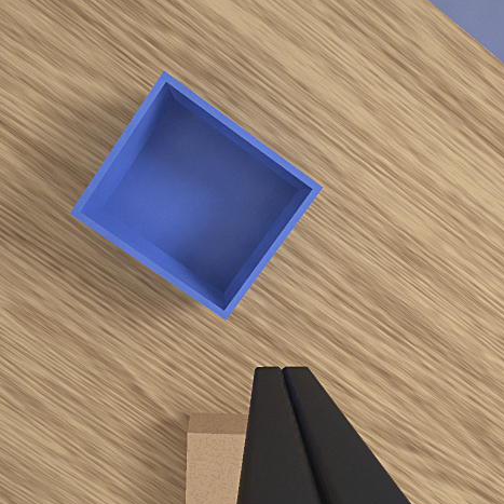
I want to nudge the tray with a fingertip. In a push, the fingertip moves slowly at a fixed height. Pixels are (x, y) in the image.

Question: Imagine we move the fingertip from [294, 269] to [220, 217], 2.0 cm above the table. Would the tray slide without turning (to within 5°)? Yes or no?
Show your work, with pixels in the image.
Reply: In the image, it goes mostly left.
The center of mass is at [198, 199].
The push's line passes through the center of mass.
Pushing left, through the center of mass, slides it with almost no turn.
Answer: Yes
